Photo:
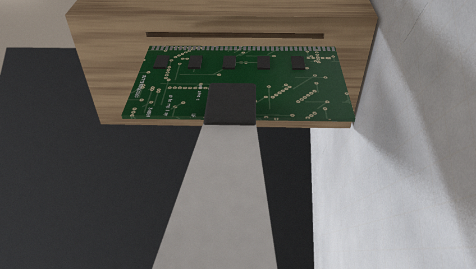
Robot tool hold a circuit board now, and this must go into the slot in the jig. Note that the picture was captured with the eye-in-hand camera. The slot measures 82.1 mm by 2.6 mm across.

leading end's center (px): (241, 47)
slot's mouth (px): (234, 35)
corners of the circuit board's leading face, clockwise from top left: (153, 45), (330, 46), (330, 49), (154, 48)
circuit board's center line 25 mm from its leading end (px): (239, 79)
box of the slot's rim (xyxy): [147, 31, 322, 38]
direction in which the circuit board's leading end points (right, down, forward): [0.04, -0.68, 0.74]
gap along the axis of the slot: 10.9 mm
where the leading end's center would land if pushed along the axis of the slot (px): (242, 35)
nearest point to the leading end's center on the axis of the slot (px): (233, 47)

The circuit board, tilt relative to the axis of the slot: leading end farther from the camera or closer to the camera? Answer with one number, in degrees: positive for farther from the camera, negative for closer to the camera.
0

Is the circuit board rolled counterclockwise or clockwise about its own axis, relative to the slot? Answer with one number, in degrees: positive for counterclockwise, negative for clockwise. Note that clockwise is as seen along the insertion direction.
0

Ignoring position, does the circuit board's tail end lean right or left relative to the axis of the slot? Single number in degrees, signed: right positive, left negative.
0

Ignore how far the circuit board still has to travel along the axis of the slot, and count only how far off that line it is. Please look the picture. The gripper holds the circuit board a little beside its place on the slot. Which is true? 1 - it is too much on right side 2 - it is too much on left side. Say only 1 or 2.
1

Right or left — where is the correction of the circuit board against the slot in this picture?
Left
